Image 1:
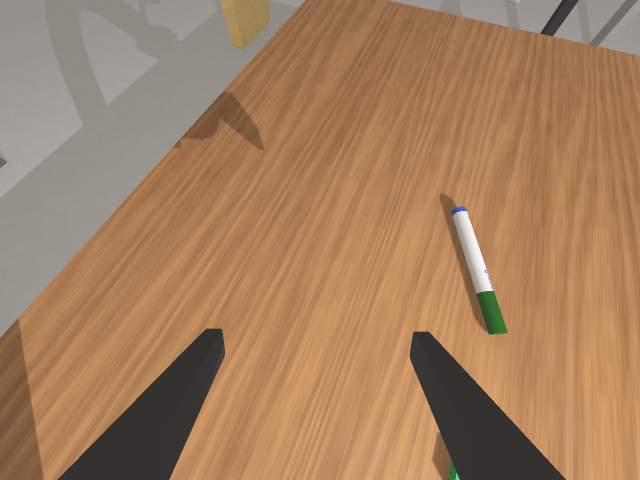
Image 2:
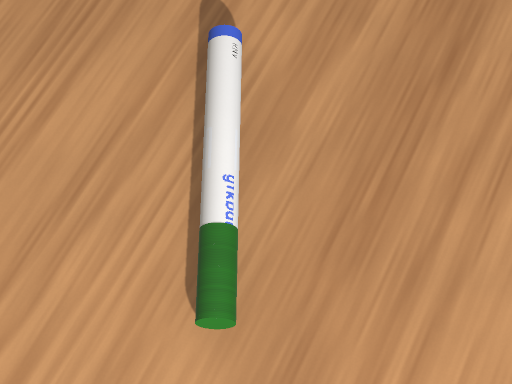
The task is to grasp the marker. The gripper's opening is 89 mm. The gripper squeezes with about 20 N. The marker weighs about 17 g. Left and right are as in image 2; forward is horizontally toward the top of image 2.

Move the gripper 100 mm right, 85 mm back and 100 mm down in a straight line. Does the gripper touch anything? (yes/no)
no
